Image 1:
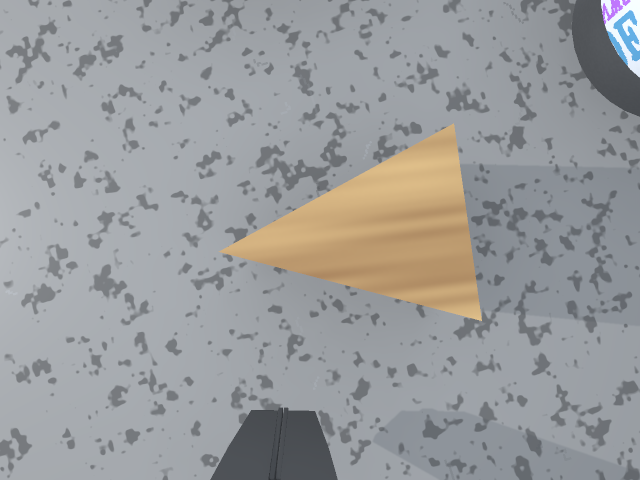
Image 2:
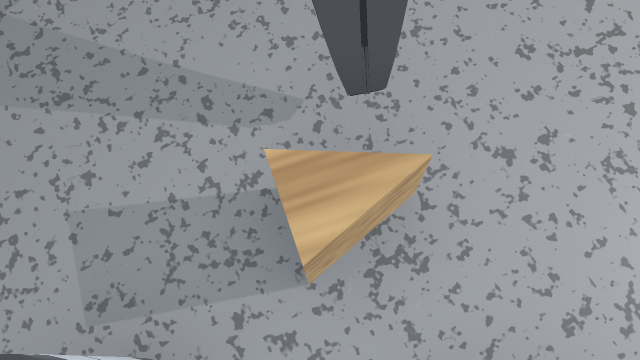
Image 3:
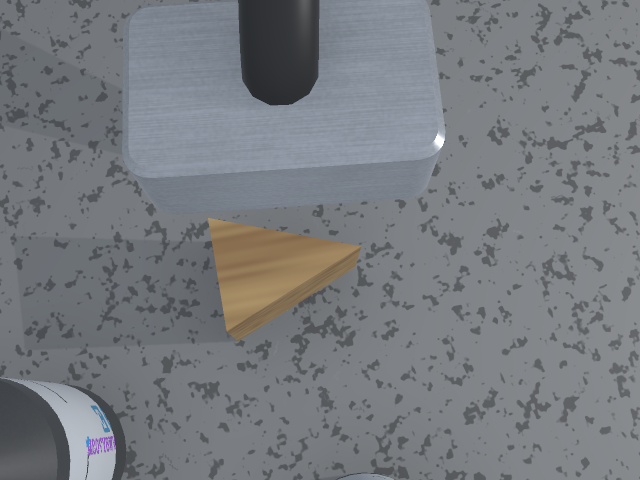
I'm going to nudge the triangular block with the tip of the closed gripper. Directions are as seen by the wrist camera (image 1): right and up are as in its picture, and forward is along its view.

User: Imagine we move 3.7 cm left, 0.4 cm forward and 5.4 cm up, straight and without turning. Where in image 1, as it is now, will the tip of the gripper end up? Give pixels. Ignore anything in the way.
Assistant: (133, 198)

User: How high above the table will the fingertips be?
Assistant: 1.7 cm

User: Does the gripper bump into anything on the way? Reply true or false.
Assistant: false

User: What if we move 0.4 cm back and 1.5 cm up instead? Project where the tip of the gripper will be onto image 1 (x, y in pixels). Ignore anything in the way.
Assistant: (282, 366)
